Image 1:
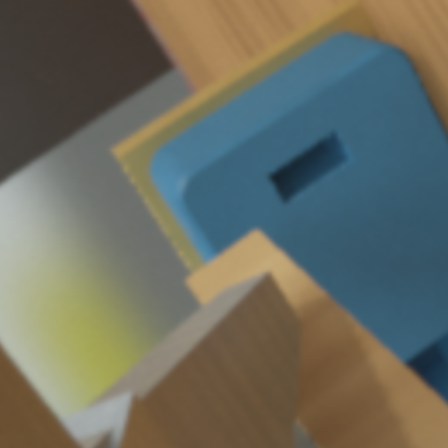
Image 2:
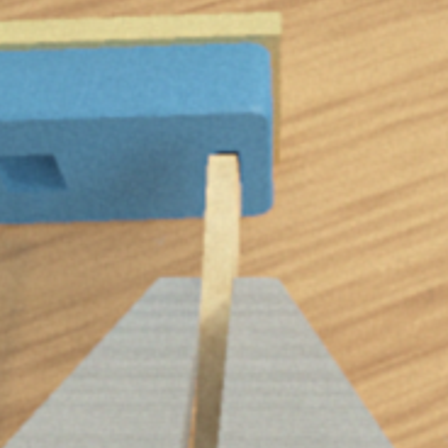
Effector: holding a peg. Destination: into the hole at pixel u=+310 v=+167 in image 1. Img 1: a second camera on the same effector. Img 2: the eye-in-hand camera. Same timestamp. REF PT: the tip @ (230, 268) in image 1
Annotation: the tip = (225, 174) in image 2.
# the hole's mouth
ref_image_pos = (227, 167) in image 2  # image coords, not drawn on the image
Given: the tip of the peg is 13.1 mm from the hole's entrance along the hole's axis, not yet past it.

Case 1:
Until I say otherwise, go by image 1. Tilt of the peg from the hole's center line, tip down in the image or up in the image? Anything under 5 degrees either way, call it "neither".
neither
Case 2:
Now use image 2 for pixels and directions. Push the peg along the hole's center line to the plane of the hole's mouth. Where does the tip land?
(224, 111)
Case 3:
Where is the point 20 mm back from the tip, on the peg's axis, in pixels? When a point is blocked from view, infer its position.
(220, 282)
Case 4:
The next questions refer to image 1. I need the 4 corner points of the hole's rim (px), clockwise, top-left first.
(268, 175), (335, 131), (351, 160), (285, 204)
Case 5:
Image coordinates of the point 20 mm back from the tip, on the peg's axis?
(290, 332)
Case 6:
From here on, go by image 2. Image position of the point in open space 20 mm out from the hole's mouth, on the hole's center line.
(228, 258)
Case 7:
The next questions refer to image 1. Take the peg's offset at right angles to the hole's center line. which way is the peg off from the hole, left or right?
left
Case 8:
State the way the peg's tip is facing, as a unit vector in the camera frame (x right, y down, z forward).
[-0.39, -0.38, 0.84]
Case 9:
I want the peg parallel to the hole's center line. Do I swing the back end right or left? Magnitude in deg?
1 degree left
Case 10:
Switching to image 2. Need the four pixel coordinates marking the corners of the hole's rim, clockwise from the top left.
(214, 151), (238, 151), (240, 182), (218, 183)
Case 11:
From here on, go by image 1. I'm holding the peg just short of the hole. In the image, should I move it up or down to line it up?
up
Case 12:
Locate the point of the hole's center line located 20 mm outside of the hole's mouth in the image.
(371, 206)
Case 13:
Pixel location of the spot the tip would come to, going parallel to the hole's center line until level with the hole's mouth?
(201, 238)
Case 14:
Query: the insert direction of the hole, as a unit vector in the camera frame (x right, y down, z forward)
[-0.37, -0.35, 0.86]
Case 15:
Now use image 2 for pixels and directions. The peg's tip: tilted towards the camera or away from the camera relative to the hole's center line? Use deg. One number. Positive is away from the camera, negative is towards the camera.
0
